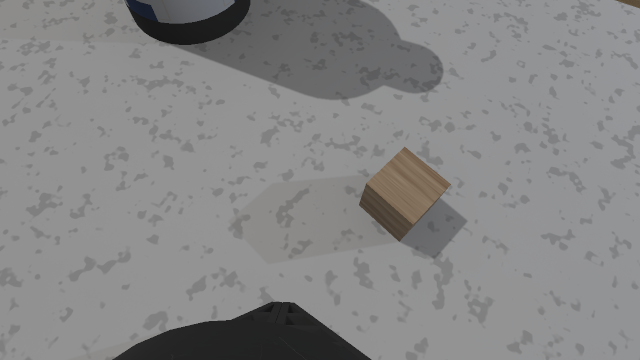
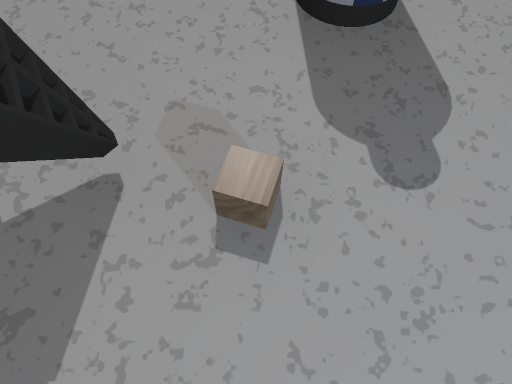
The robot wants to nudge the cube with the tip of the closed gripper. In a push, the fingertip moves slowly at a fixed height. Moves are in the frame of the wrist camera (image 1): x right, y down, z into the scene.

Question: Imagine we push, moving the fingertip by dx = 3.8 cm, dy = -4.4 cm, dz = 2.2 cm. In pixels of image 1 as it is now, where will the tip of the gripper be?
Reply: (378, 191)

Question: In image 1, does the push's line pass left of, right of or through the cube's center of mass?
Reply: Left of it

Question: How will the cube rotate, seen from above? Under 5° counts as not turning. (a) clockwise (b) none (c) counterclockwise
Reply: a
